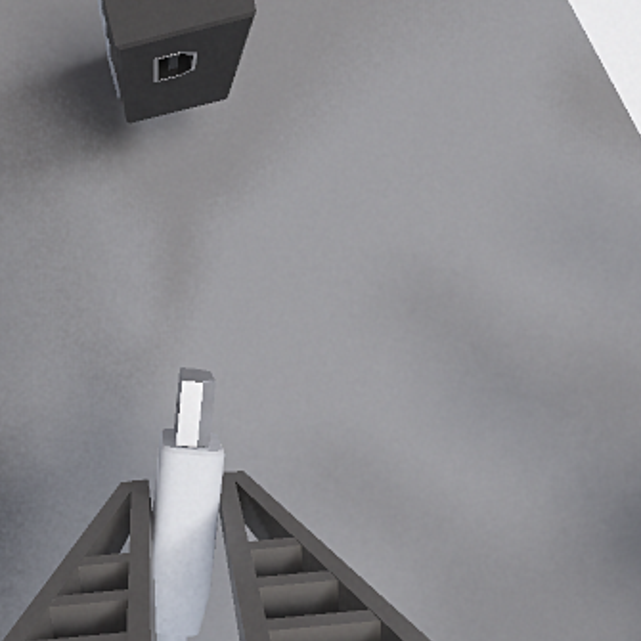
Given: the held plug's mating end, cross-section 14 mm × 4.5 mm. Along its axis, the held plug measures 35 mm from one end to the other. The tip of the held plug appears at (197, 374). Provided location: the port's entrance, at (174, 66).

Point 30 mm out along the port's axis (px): (222, 274)
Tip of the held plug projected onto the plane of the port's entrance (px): (123, 58)
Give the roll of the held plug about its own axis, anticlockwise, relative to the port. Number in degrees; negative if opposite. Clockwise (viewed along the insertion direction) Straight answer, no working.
0
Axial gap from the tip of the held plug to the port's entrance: 42.4 mm
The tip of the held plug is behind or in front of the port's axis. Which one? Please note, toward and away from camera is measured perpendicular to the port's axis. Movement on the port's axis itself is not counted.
In front
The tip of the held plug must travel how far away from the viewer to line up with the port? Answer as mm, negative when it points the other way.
13.3
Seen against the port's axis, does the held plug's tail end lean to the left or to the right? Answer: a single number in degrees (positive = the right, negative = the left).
-19
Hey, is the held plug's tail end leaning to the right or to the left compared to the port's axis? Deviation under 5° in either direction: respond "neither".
Left
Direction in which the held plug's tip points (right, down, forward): [0.09, -0.98, -0.20]
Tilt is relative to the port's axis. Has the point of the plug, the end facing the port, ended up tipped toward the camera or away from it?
Toward the camera
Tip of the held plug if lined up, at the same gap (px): (242, 358)
